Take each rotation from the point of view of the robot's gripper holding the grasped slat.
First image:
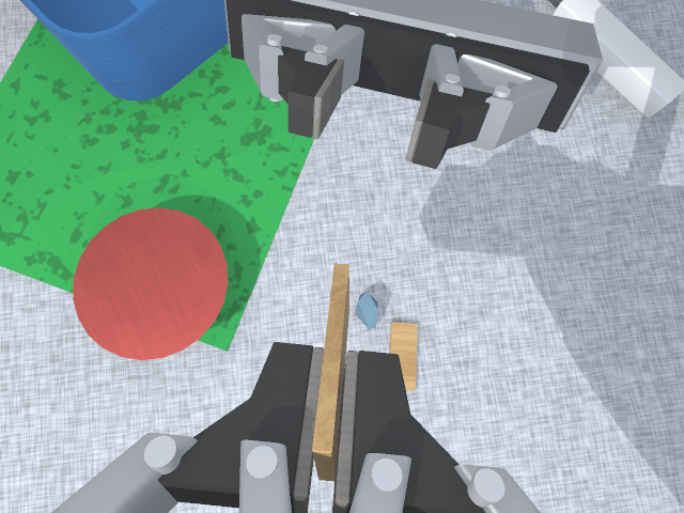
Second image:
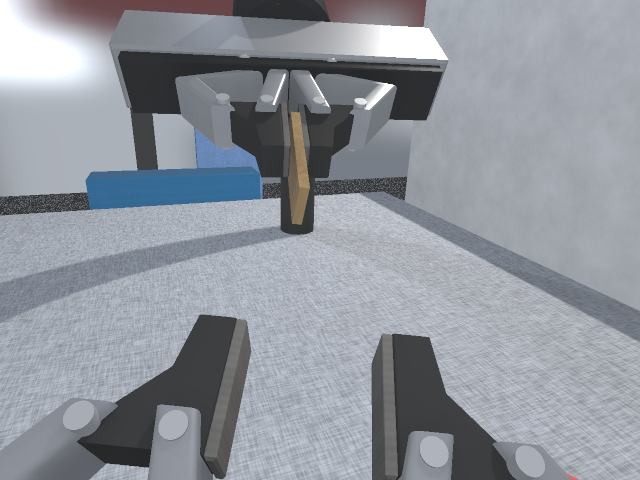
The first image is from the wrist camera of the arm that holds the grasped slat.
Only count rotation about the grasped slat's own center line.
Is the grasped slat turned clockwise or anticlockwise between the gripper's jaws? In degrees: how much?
4.9° anticlockwise
